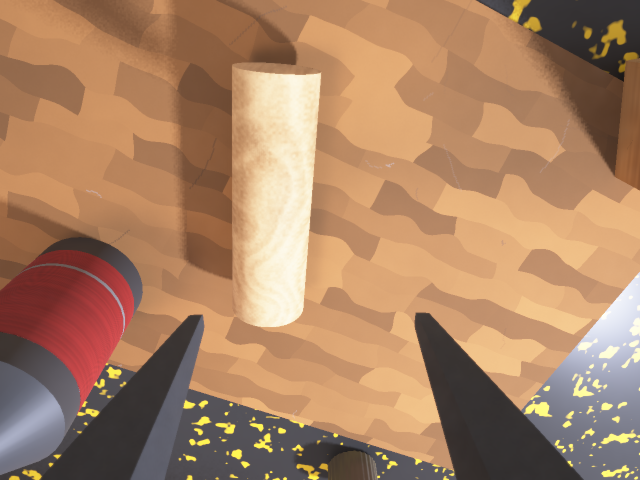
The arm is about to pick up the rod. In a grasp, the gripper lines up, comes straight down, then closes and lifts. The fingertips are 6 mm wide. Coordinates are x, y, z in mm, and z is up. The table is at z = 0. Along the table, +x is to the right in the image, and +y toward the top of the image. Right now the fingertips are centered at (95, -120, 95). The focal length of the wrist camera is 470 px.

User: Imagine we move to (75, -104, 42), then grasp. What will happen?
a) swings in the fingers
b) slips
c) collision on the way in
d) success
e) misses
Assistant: e

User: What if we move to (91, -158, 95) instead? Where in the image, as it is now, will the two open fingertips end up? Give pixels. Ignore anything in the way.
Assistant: (205, 401) and (397, 398)

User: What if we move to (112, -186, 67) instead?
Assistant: (268, 399) and (426, 397)

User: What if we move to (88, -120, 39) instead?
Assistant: (214, 247) and (376, 246)

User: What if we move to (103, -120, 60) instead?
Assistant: (240, 270) and (418, 269)

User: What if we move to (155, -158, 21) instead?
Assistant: (354, 295) and (493, 293)

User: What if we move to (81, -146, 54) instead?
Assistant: (197, 314) and (361, 312)
